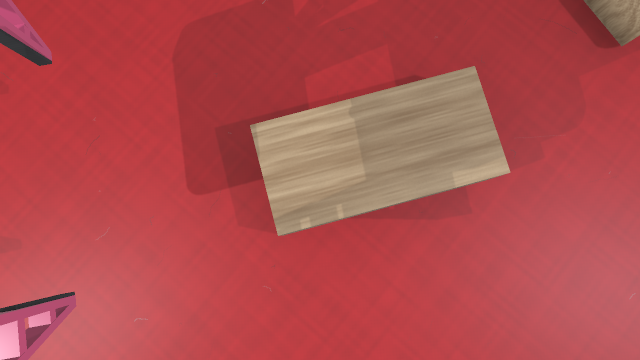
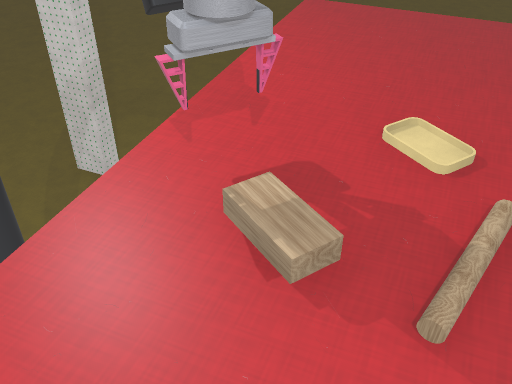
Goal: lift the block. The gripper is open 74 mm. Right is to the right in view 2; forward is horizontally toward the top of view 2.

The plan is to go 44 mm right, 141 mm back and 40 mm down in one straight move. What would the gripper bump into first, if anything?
Nothing
